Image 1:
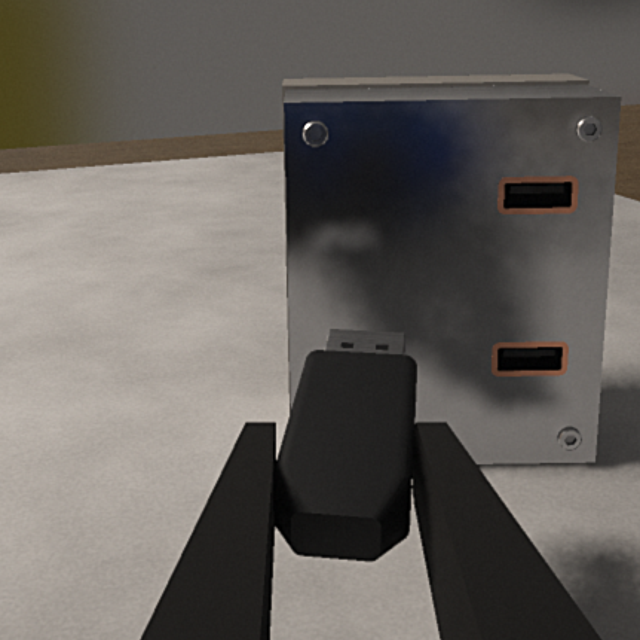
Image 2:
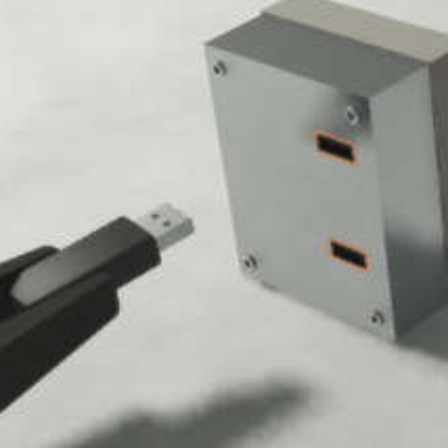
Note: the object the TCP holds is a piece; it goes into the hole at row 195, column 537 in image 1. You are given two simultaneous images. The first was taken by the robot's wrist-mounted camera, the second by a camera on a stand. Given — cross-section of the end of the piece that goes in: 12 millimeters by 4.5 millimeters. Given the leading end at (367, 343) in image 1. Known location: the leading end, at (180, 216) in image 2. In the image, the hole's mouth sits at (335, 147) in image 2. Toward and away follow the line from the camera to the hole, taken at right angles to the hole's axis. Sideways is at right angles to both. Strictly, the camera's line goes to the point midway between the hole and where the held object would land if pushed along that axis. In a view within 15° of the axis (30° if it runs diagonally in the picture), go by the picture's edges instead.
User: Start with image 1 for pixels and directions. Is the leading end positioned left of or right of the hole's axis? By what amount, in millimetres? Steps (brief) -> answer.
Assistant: Leading end at (367, 343), hole at (537, 195)
Gap along the axis ≈ 26.6 mm
Pushed straight in, it lands at (357, 290)
Its miss has a component of 203.8 px left
Scale that way ≈ 5.53 px/mm
Offset = 203.8 / 5.53 = 36.9 mm
So: Left, 36.9 mm
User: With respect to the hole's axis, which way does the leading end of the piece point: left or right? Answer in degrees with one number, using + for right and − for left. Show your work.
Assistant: Leading end at (367, 343)
30 mm back along its center line: (350, 447)
If it were straight, that would be at (382, 429)
The difference has a component of 37.9 px left
At about 7.73 px/mm, that's 37.9 / 7.73 = 4.9 mm
Its tail end leans asin(4.9 / 30) = 9° that way, so its leading end points right
So: 9
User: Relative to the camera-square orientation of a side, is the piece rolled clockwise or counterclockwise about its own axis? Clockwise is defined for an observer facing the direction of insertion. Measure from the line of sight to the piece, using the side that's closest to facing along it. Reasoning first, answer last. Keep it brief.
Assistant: Across its leading end, its midline runs from (329, 340) to (405, 345)
Square to the camera, that would run from (329, 336) to (404, 349)
So it's rolled about 7° counterclockwise
So: Counterclockwise
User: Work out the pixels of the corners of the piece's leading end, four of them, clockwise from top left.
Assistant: (329, 328), (405, 332), (404, 358), (329, 353)
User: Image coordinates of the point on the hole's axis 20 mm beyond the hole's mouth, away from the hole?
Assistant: (568, 222)
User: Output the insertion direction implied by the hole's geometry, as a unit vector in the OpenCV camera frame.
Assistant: [0.00, -0.26, 0.96]
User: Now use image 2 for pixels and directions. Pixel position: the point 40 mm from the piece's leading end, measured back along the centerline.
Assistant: (49, 292)
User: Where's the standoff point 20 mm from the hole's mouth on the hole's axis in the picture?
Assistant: (278, 181)
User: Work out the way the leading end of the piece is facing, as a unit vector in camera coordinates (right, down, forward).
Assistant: [0.75, -0.47, 0.47]
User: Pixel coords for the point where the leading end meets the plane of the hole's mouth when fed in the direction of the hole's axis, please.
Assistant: (254, 173)
